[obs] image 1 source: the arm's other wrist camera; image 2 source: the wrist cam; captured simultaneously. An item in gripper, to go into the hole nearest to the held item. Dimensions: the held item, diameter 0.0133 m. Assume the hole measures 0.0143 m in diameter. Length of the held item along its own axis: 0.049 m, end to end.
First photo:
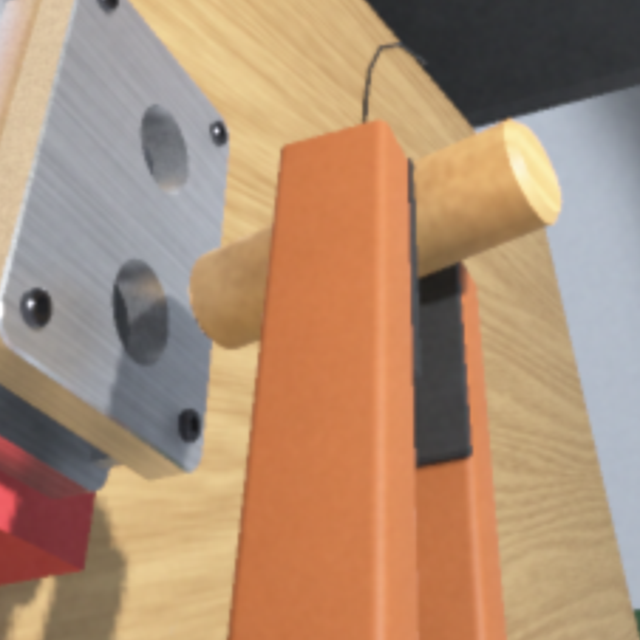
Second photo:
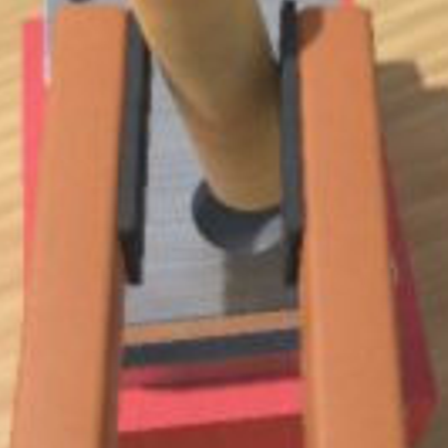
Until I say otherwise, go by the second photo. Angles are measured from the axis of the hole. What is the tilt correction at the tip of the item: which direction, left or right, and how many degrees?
Left, 11.5°
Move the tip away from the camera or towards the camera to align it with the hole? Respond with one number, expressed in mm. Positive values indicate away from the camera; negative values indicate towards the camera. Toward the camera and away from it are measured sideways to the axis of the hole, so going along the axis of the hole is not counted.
-0.1
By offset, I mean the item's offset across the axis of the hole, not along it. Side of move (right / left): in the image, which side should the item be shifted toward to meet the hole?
Left
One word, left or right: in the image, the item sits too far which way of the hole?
right
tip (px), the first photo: (215, 303)
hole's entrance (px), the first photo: (141, 311)
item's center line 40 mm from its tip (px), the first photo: (476, 194)
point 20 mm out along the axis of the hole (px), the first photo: (276, 279)
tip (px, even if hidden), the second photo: (257, 170)
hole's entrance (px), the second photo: (242, 207)
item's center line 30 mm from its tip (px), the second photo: (208, 36)
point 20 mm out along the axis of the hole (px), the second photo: (243, 131)
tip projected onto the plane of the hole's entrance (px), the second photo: (256, 206)
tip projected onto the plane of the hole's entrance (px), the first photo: (149, 319)
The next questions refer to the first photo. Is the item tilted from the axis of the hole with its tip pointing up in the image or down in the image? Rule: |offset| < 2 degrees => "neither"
down
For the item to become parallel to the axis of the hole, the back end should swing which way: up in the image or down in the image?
down
